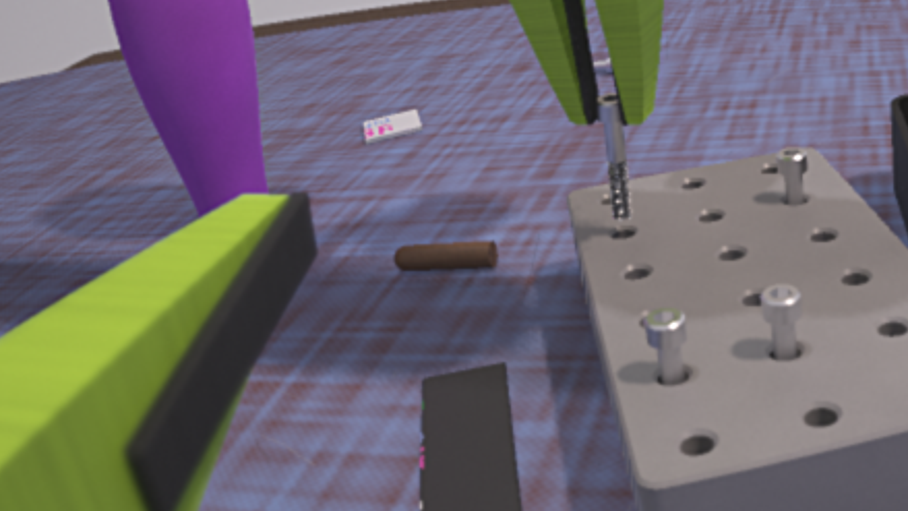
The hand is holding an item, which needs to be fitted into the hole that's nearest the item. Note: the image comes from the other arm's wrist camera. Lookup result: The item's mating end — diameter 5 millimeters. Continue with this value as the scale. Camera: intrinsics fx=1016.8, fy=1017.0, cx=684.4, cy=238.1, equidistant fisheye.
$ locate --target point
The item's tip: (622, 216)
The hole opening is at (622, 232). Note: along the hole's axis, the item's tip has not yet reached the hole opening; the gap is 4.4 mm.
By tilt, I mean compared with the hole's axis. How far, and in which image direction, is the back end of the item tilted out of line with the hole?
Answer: 3° to the right
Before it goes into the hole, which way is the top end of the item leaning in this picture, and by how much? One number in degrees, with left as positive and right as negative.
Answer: -3°
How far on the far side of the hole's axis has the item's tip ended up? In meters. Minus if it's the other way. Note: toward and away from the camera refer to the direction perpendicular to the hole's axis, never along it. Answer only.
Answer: 0.000
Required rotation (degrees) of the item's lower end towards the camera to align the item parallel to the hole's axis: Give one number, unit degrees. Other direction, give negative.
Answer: 4
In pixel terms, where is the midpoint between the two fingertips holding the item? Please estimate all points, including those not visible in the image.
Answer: (612, 120)
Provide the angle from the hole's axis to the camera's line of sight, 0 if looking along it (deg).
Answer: 65°
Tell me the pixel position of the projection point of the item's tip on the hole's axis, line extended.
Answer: (620, 216)
